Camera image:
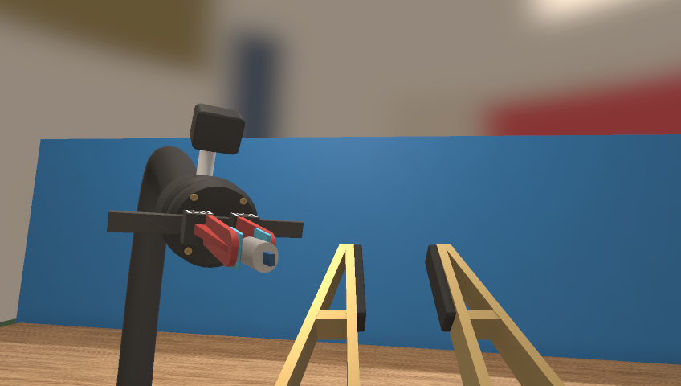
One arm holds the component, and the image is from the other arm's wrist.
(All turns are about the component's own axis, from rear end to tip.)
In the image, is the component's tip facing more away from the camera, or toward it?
Toward
